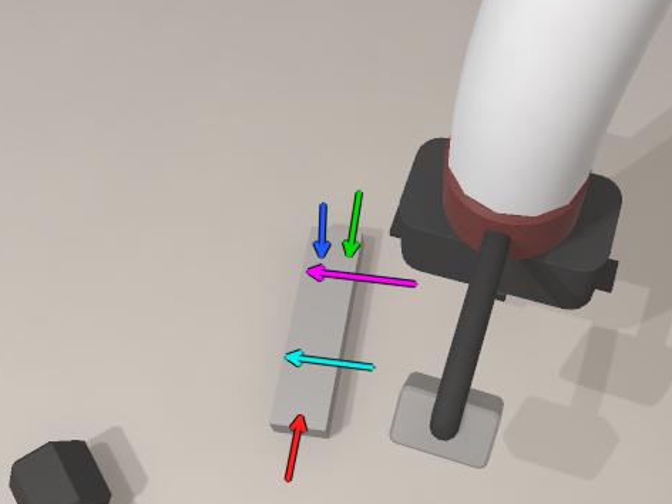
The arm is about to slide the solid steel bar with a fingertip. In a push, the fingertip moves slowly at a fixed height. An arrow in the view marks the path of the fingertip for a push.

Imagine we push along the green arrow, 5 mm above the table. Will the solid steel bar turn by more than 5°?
No.
